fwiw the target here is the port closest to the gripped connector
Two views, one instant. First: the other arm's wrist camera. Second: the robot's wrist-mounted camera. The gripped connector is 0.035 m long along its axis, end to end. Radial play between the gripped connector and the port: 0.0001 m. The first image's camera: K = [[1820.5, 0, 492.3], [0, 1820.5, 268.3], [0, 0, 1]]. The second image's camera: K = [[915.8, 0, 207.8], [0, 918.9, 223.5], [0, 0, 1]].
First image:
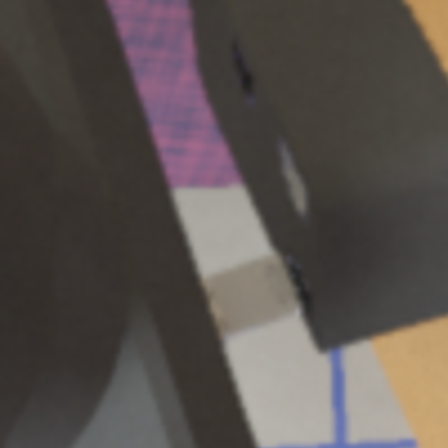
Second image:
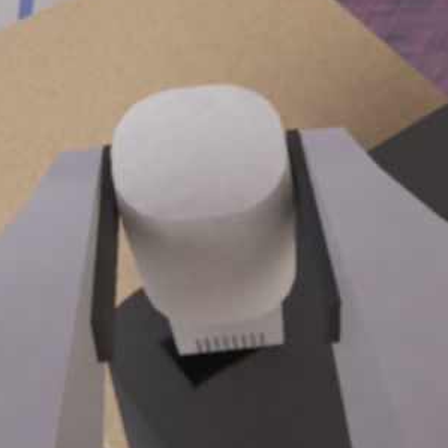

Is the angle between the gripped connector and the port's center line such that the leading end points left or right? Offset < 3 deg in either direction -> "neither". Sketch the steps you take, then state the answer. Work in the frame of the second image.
Leading end at [229, 322]
30 mm back along its center line: [203, 181]
If it were straight, that would be at [229, 155]
The difference has a component of 25.8 px left
At about 11.64 px/mm, that's 25.8 / 11.64 = 2.2 mm
Its back end leans asin(2.2 / 30) = 4° that way, so its leading end points right
Answer: right
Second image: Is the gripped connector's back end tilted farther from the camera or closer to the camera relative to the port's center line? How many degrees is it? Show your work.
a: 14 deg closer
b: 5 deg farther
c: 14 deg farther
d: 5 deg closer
Leading end at [229, 322]
30 mm back along its center line: [203, 181]
If it were straight, that would be at [229, 155]
The difference has a component of 23.8 px closer to the camera
At about 9.21 px/mm, that's 23.8 / 9.21 = 2.6 mm
Its back end leans asin(2.6 / 30) = 5° that way, so its leading end points farther from the camera
Answer: d
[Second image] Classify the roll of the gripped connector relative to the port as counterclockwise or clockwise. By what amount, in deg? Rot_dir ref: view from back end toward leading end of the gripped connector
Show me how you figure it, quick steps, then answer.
Across its leading end, its midline runs from [178, 327] to [280, 317]
Matched to the port, that would run from [187, 351] to [270, 293]
So it's rolled about 31° clockwise
Answer: 31 deg clockwise
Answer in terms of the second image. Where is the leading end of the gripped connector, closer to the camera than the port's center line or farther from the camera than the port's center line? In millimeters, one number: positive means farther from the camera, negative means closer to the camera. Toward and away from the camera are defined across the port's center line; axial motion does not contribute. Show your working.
The second image: leading end at [229, 322], port at [220, 338]
The first image: leading end at [286, 283], port at [300, 285]
Let g be the gap along the axis, d the offset away from the second image's camera, and s the offset to the right in the second image
s ≈ 1.0 mm
In the second image it looks 1.8 mm out along the axis: 0.46 g + 0.89 d - 0.01 s = 1.8
In the first image it looks 2.5 mm out along the axis: 0.98 g + 0.17 d + 0.01 s = 2.5
Solving: g = 2.4 mm, d = 0.8 mm
Answer: 0.8
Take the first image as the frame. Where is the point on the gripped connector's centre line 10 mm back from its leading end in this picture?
[237, 301]
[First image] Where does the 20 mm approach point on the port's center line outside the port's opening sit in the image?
[197, 314]
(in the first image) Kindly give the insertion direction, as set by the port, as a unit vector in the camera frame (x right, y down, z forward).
[0.92, -0.27, 0.28]
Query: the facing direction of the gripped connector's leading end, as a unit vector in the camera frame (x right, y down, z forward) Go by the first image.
[0.87, -0.33, 0.36]
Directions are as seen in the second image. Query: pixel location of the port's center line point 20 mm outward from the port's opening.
[218, 242]
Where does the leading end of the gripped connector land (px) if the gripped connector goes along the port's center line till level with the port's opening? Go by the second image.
[229, 332]
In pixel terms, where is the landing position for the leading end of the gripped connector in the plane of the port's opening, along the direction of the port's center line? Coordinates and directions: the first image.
[298, 280]
